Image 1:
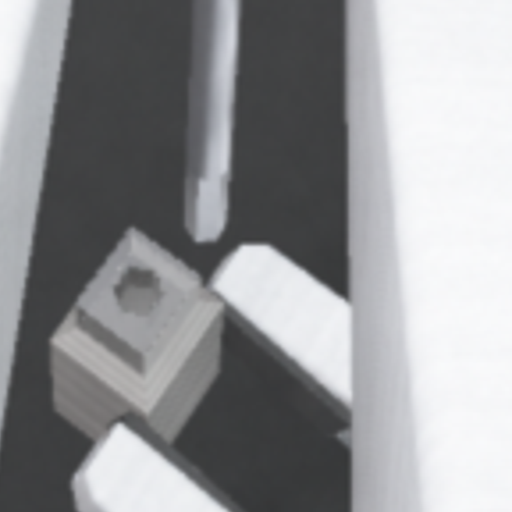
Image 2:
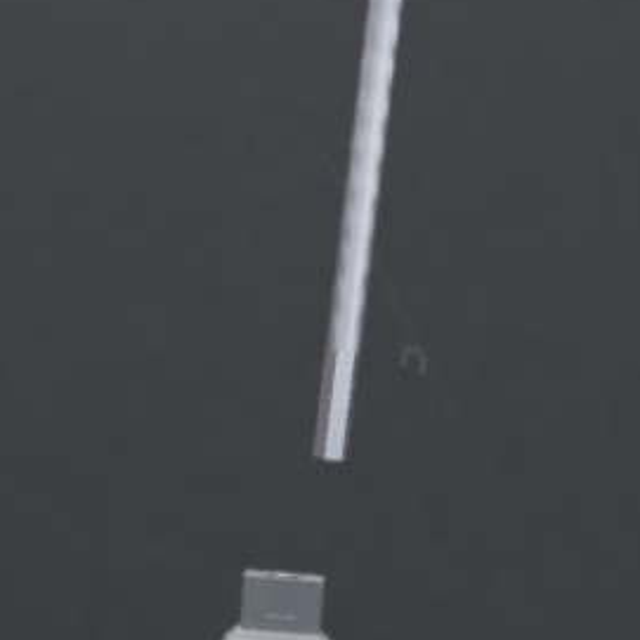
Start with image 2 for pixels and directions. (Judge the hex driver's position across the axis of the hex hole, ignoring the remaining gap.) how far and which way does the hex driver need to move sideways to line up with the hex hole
3.4 mm left
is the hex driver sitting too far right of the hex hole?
yes
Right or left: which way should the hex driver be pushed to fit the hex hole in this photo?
It should be pushed to the left.
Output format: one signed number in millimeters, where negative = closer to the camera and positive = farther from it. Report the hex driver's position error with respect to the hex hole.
-3.7
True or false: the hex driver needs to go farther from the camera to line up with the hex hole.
True
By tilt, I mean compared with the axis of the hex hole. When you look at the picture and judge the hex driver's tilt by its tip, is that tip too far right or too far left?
The tip is too far left.
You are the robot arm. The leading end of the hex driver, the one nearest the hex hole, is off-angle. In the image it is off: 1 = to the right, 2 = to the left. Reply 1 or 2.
2
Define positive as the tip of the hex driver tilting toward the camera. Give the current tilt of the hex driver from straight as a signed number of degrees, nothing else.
2.1
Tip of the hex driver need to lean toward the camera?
No
